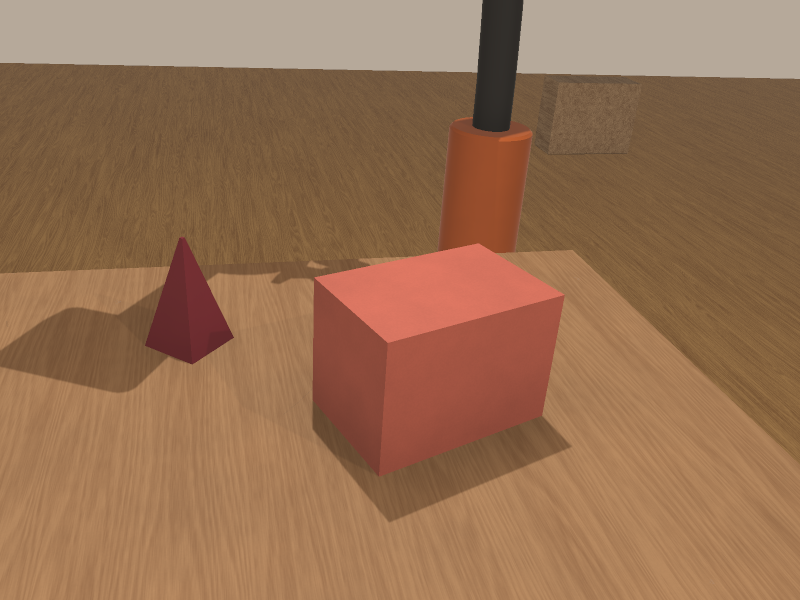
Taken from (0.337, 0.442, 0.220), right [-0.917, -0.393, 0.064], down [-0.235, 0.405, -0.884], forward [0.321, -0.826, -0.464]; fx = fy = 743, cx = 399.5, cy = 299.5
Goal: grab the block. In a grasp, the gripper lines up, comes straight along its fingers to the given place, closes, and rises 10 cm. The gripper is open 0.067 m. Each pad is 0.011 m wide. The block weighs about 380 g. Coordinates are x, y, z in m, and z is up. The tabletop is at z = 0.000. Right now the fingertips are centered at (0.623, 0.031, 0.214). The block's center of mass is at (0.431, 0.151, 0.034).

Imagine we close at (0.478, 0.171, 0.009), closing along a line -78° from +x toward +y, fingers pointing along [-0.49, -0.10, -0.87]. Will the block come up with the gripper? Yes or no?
No
